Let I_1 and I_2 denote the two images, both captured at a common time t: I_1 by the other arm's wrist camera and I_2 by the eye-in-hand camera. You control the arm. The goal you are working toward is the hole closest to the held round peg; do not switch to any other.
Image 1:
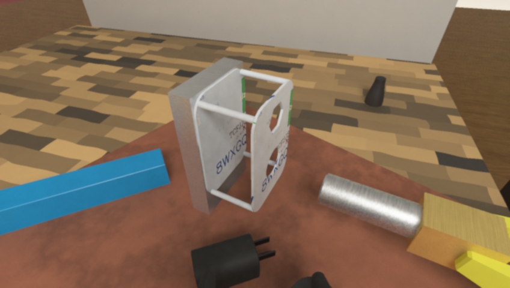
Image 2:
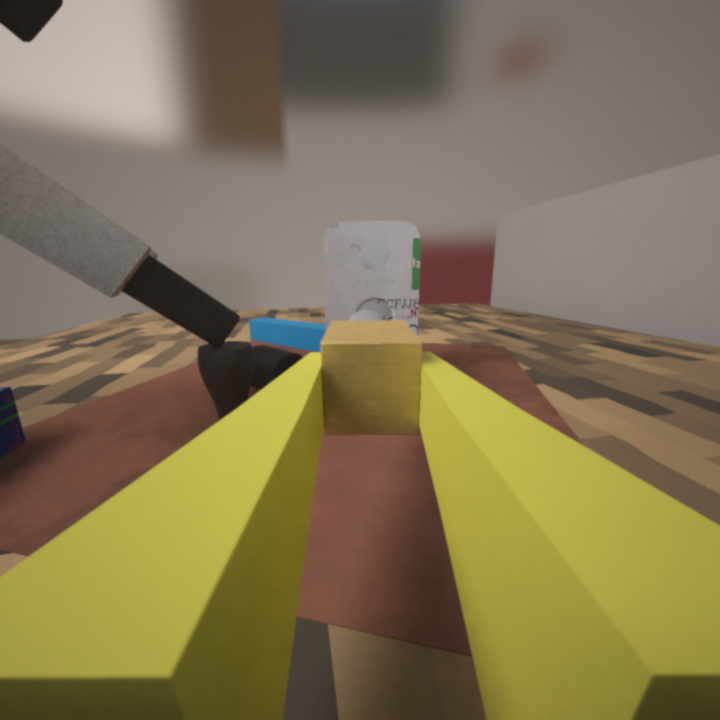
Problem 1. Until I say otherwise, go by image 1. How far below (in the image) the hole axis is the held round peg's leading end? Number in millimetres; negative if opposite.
6
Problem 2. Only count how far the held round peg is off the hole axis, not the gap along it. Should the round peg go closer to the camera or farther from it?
Farther
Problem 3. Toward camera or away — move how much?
5 mm away from the camera.
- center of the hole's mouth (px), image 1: (273, 162)
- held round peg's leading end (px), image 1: (322, 187)
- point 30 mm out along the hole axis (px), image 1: (305, 173)
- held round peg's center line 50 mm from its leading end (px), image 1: (387, 211)
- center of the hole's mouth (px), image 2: (375, 318)
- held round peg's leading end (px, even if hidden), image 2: (366, 329)
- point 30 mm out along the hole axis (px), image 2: (376, 324)
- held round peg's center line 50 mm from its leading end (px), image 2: (367, 346)
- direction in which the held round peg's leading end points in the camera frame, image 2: [0.00, -0.25, 0.97]
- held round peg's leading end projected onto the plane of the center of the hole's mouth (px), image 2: (365, 319)
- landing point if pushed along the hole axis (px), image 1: (270, 168)
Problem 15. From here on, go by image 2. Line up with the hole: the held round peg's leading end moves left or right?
right
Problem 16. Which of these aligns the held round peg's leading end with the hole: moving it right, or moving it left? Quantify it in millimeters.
right, 8 mm
